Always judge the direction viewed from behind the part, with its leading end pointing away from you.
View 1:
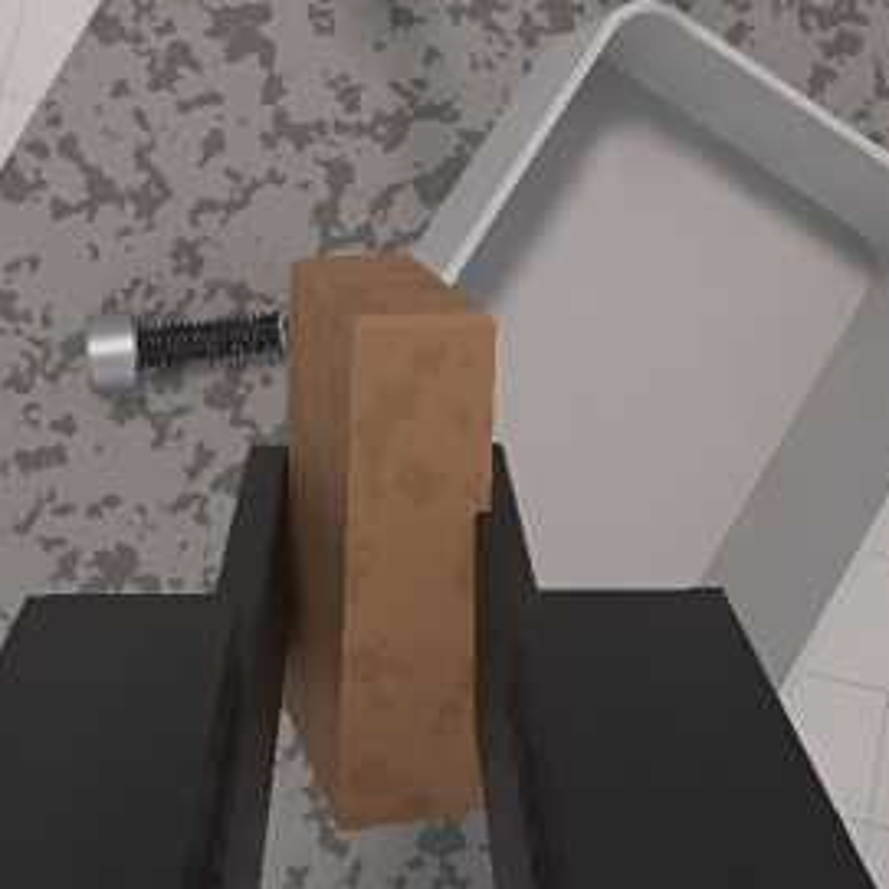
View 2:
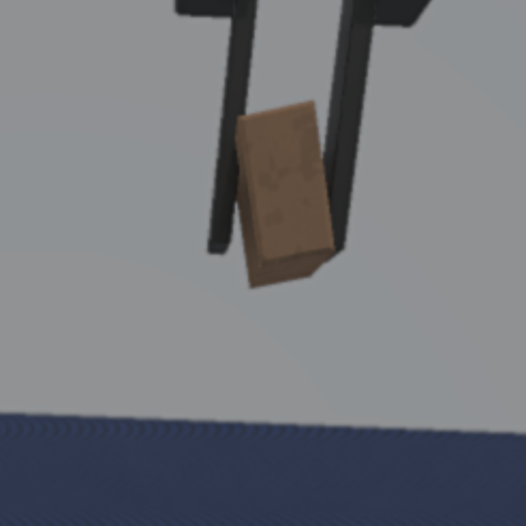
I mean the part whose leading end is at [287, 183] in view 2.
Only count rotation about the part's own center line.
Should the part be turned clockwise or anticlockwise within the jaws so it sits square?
Anticlockwise
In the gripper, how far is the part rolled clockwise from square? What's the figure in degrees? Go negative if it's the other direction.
15
